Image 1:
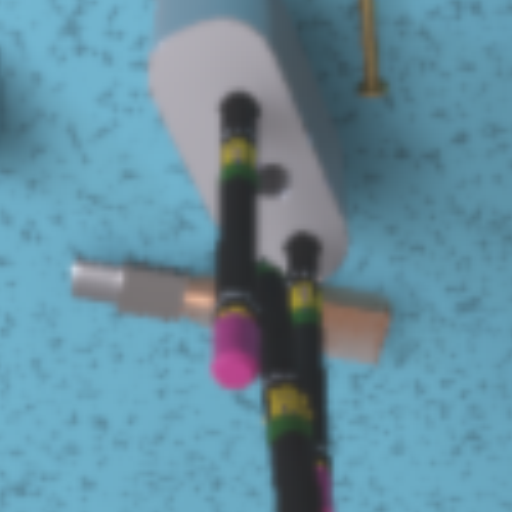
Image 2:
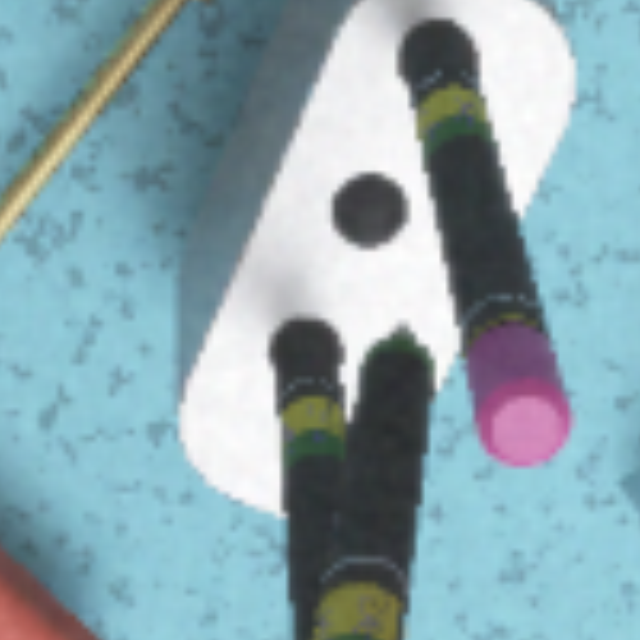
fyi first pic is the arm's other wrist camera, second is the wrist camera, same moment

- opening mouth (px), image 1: (272, 182)
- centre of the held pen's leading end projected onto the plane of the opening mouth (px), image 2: (387, 218)
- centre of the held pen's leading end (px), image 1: (263, 257)
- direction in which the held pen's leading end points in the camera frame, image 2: [0.09, -0.60, 0.80]
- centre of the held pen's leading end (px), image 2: (404, 323)
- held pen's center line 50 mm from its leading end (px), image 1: (282, 388)
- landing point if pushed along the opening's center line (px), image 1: (263, 185)
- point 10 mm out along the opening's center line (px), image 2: (375, 246)
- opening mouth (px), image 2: (370, 210)

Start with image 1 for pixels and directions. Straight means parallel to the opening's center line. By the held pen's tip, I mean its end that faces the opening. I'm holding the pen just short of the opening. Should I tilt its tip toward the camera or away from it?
Toward the camera.

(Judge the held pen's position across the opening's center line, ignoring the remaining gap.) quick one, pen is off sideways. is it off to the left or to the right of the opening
to the left
